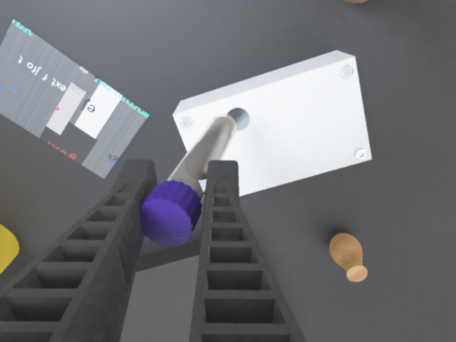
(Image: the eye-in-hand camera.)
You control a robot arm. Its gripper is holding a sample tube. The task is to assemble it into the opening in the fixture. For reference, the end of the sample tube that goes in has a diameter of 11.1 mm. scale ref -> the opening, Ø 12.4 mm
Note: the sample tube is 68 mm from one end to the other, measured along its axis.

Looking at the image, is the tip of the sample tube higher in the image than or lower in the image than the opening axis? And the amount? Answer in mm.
7.8 mm higher
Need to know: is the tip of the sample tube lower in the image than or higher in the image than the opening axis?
higher
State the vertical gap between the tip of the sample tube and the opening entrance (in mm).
35.9
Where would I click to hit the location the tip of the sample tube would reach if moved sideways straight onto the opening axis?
(239, 144)
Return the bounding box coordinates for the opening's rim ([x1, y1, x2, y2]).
[225, 108, 249, 131]
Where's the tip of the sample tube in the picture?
(223, 125)
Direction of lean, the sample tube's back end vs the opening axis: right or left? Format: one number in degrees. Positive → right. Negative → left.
-11
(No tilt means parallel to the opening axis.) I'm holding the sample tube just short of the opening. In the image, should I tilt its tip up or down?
Down
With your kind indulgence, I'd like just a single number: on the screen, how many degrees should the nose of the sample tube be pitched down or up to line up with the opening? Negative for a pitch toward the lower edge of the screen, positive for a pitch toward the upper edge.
-3°
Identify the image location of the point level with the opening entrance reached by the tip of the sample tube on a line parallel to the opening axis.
(225, 104)
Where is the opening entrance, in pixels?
(237, 119)
